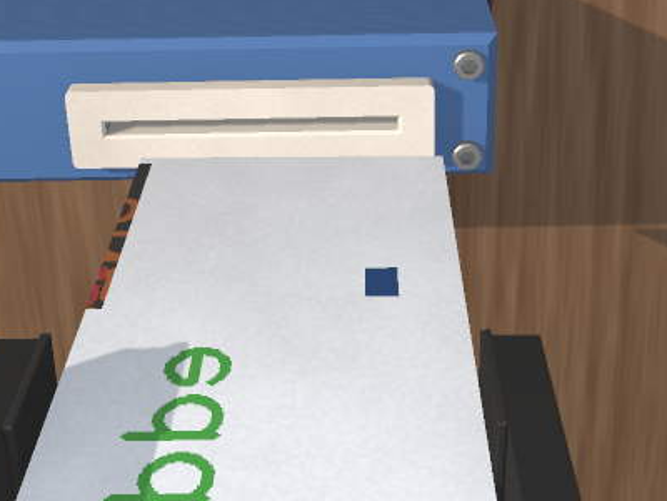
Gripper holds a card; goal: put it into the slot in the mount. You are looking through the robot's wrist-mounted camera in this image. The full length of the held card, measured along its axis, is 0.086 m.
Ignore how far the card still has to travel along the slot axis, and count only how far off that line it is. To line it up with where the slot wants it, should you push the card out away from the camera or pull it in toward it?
Push out
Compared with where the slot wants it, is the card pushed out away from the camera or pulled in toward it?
Pulled in
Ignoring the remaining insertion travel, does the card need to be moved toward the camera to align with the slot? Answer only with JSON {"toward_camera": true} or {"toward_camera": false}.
{"toward_camera": false}
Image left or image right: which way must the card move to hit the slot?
Image left
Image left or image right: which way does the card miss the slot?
Image right
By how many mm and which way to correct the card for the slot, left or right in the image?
8.2 mm left
